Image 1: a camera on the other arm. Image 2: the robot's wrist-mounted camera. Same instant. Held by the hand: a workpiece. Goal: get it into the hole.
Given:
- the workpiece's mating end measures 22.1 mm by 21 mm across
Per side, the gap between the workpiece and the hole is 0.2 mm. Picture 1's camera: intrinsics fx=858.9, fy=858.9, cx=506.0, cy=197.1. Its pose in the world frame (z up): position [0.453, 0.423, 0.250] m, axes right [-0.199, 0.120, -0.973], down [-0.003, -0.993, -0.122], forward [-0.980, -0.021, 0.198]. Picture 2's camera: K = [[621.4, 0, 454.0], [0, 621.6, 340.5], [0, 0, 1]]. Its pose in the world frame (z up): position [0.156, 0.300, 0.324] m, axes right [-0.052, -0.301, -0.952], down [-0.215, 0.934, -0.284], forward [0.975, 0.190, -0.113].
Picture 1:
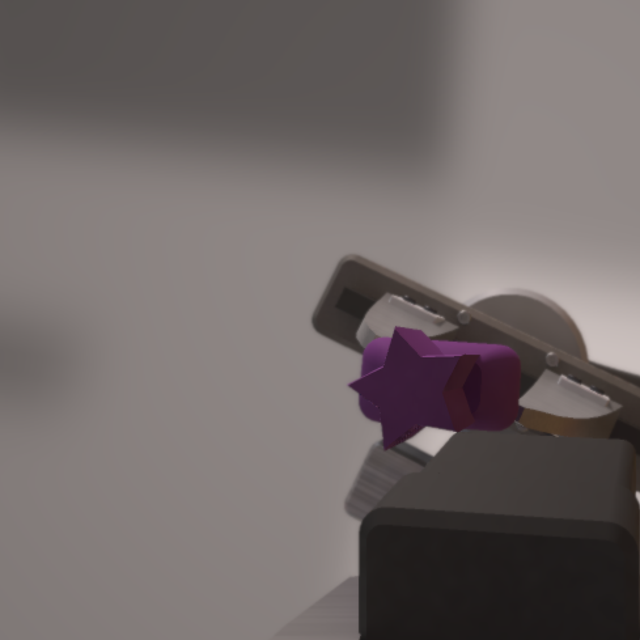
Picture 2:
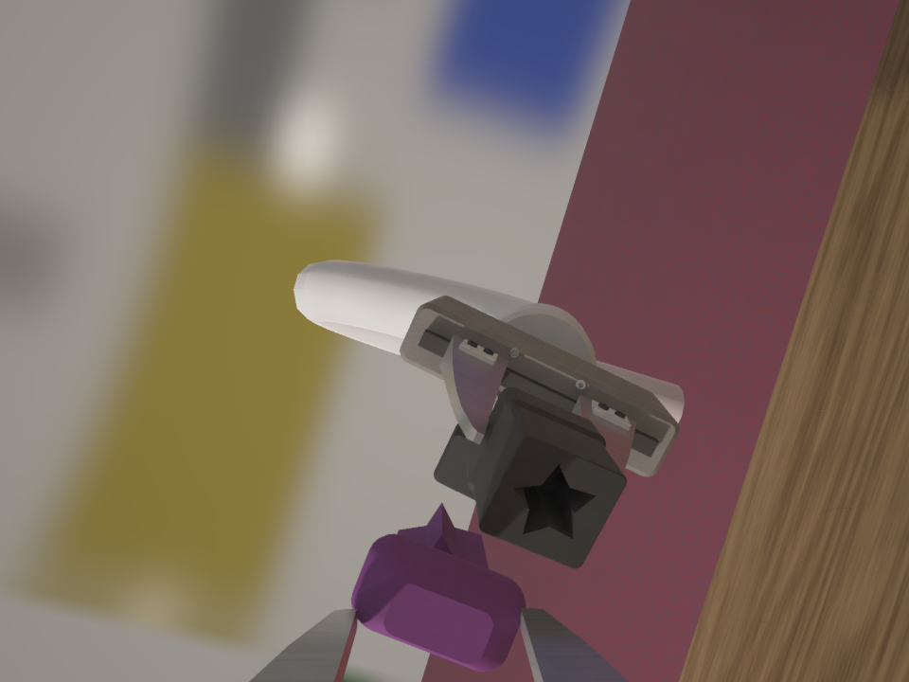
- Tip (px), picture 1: [408, 389]
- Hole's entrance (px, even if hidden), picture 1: [540, 525]
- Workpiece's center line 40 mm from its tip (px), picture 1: [443, 382]
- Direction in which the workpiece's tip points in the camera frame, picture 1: [-0.08, -0.18, -0.98]
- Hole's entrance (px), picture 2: [552, 504]
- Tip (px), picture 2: [439, 544]
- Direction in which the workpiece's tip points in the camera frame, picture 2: [-0.02, -0.01, 1.00]
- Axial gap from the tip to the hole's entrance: 0.004 m
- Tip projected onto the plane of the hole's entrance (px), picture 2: [439, 536]
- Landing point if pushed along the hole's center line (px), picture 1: [401, 394]
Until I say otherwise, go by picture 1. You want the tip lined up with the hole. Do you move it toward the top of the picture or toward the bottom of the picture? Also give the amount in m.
Down, 0.021 m
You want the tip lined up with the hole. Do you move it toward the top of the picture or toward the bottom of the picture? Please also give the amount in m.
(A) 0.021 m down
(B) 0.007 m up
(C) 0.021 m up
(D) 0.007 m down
A
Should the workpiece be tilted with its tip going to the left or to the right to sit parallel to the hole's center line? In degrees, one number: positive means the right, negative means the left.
-5
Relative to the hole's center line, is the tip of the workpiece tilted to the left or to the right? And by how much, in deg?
Right, 5 degrees
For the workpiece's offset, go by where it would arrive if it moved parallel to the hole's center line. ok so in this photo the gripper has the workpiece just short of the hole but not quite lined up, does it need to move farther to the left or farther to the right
farther to the right
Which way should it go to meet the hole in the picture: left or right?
Right
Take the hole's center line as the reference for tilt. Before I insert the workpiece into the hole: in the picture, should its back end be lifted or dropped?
Lifted
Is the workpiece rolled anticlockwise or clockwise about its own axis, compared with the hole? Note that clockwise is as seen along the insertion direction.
Anticlockwise
